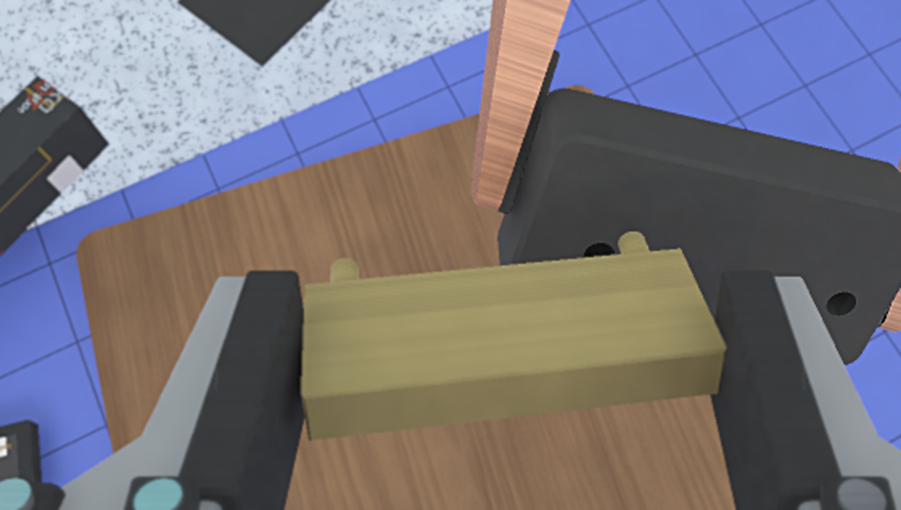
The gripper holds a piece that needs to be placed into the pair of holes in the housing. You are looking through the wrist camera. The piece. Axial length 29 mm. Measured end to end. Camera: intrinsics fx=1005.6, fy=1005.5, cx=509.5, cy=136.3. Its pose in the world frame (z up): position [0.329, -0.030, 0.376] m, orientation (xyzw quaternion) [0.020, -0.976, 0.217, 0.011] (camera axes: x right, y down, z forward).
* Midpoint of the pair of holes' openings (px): (723, 280)
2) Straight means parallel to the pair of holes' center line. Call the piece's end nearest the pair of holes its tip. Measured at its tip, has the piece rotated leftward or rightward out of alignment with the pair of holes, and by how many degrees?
Leftward, 4°
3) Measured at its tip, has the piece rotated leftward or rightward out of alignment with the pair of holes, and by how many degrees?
Leftward, 4°
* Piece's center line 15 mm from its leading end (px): (504, 321)
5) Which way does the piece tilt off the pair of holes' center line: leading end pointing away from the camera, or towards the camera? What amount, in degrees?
4 degrees towards
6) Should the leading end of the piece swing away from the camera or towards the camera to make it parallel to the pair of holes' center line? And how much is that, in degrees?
4 degrees away
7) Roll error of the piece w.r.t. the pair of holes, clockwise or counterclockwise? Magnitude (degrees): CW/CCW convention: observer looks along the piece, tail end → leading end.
16 degrees counterclockwise
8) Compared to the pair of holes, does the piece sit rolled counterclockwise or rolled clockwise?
Counterclockwise
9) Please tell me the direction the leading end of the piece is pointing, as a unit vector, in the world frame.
[0.16, -0.83, -0.53]
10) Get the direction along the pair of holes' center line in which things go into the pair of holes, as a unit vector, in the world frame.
[0.07, -0.81, -0.58]
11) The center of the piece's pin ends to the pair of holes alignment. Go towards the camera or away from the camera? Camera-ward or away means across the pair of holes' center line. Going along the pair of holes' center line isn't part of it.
Away
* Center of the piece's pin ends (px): (489, 252)
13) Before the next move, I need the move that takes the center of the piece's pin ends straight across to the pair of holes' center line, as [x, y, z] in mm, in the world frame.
[-39.1, 3.9, -10.5]
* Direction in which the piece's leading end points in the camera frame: [-0.15, -0.53, 0.83]
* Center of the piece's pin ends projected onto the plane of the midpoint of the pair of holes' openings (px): (487, 226)
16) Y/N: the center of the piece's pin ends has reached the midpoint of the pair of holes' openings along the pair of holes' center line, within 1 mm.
No
